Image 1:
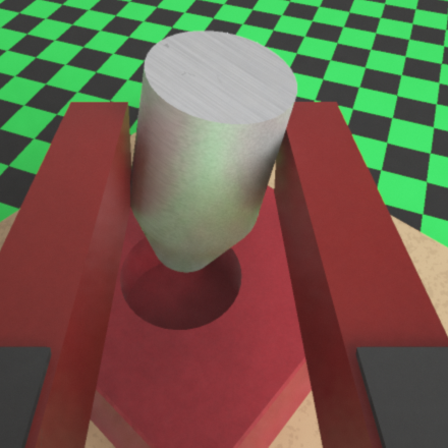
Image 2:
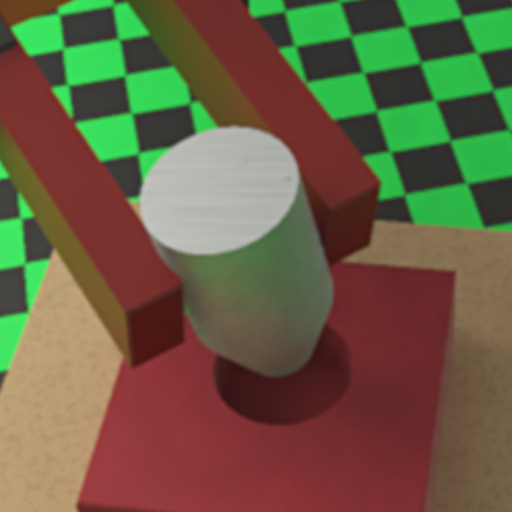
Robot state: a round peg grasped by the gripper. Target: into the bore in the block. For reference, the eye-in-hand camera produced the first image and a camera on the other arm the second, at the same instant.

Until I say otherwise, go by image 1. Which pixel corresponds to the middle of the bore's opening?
(181, 273)
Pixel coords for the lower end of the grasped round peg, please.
(183, 246)
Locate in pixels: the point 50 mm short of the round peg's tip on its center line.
(217, 94)
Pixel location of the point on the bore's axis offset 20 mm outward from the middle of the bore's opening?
(179, 223)
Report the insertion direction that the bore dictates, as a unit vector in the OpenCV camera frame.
[0.00, 0.81, 0.59]
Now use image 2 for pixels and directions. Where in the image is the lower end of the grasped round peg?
(279, 347)
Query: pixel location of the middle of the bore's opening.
(282, 368)
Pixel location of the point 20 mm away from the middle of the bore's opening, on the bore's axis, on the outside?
(276, 311)
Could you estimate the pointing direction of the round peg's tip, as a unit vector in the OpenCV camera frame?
[0.19, 0.57, 0.80]
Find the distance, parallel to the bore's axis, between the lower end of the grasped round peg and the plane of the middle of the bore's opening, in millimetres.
9.6 mm
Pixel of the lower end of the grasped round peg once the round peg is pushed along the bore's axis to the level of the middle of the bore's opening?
(282, 373)
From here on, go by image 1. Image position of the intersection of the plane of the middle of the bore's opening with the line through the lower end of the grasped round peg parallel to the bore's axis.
(184, 269)
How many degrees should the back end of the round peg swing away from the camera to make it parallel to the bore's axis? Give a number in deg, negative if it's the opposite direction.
0.8
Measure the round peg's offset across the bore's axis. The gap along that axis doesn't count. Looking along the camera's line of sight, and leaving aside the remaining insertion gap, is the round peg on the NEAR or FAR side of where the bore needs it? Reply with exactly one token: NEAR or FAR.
FAR
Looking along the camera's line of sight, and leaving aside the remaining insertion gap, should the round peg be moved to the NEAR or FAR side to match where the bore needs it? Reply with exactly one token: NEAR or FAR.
NEAR
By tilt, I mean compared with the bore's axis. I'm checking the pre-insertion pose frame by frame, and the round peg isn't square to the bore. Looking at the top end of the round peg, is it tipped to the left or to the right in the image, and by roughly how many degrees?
To the right, about 9.0°
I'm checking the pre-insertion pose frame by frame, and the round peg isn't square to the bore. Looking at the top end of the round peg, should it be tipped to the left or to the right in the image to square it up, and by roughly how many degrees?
To the left, about 9.0°
